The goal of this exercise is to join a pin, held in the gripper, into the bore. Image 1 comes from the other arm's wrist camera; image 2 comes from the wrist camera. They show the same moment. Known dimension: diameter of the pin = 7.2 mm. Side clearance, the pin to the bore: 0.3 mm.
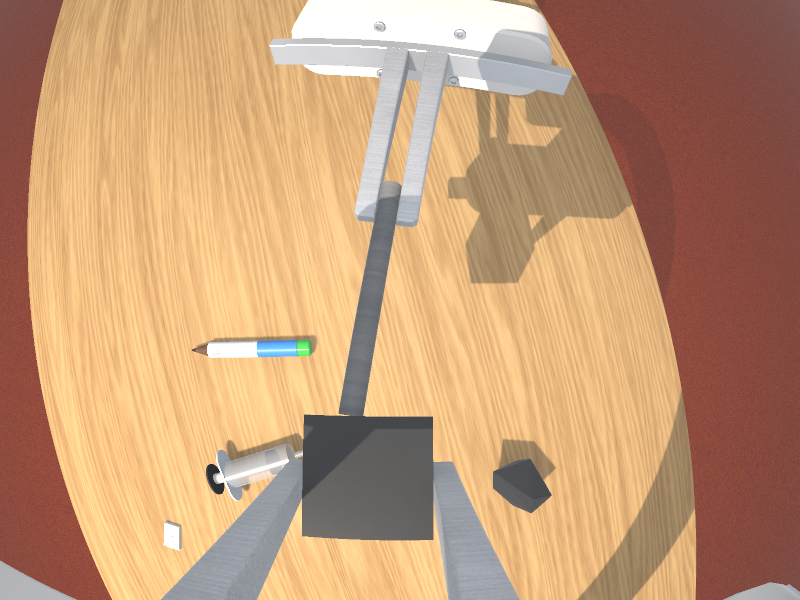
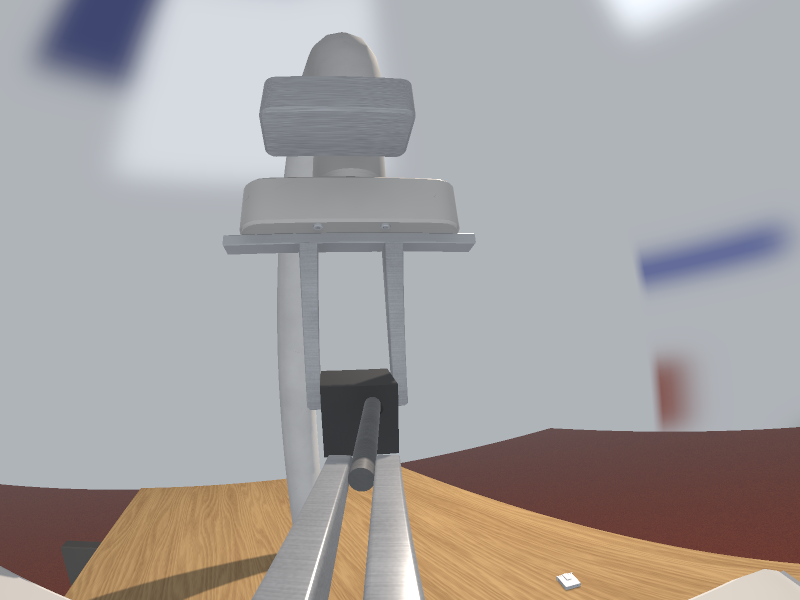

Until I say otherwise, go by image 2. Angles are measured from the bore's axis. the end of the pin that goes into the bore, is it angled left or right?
right
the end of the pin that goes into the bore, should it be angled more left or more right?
left
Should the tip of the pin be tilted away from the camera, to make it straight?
No
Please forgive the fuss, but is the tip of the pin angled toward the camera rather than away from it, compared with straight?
No
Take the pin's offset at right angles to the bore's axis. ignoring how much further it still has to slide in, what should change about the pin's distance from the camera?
make it farther
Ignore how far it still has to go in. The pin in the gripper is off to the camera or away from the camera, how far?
To the camera, 2.1 mm.
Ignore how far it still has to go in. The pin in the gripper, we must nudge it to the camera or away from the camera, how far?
Away from the camera, 2.1 mm.
